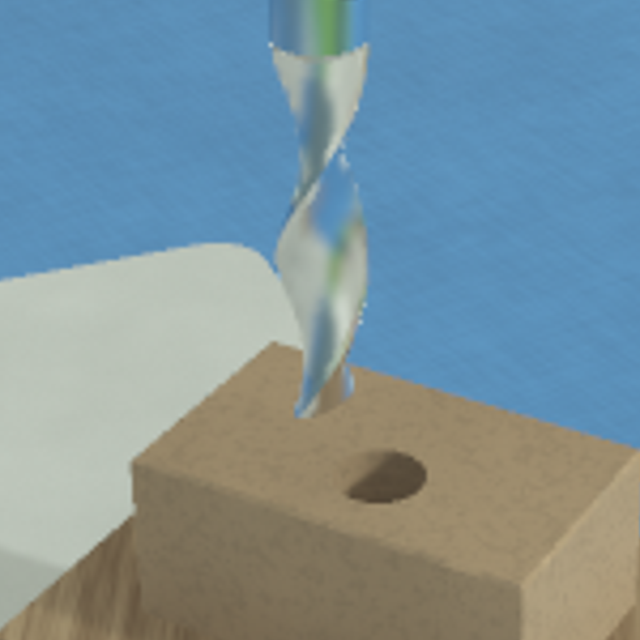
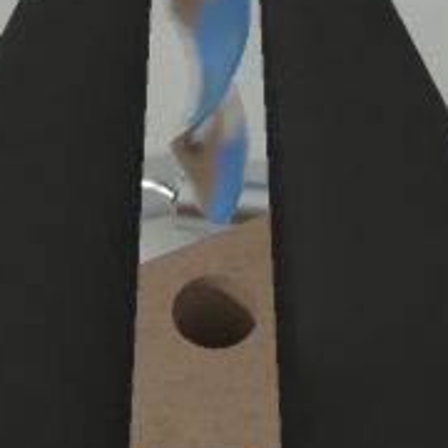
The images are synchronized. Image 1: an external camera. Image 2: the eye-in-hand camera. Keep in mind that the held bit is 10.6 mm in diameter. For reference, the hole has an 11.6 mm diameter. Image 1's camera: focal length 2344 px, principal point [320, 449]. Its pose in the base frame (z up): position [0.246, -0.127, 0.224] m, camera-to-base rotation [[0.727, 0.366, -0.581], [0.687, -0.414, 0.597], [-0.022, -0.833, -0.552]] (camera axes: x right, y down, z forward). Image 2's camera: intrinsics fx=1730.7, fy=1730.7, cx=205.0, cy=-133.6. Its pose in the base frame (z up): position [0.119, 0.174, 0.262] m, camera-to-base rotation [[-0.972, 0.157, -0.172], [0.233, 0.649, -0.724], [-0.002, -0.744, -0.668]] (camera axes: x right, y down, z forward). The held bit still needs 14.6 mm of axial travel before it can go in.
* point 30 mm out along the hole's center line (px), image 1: [377, 258]
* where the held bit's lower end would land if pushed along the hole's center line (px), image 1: [327, 500]
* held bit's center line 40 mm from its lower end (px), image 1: [319, 80]
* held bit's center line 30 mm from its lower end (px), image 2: [207, 40]
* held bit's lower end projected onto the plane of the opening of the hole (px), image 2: [209, 260]
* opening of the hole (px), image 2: [215, 311]
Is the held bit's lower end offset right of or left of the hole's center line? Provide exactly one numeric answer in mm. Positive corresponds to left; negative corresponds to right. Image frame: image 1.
6
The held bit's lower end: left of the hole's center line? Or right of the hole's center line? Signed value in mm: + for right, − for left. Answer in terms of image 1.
-6
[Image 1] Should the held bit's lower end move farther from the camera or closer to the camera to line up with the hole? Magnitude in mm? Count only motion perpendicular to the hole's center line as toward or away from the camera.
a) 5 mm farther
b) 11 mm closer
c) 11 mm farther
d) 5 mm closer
a
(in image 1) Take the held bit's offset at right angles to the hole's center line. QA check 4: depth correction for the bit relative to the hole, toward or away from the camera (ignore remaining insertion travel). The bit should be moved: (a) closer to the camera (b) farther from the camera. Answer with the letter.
b
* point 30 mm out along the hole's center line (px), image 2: [215, 169]
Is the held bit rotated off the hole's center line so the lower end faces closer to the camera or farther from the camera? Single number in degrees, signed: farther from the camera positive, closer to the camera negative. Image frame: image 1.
0
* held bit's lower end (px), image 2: [209, 194]
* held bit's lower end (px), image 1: [325, 397]
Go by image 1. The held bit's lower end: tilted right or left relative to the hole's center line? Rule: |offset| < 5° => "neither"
neither
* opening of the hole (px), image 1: [379, 476]
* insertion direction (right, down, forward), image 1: [0.02, 0.83, 0.55]
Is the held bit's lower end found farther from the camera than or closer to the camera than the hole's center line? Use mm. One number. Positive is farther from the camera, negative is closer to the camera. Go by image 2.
8
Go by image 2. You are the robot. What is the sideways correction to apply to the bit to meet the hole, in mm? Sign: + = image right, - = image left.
+1 mm
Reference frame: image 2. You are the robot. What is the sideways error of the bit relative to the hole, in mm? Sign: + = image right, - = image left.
-1 mm
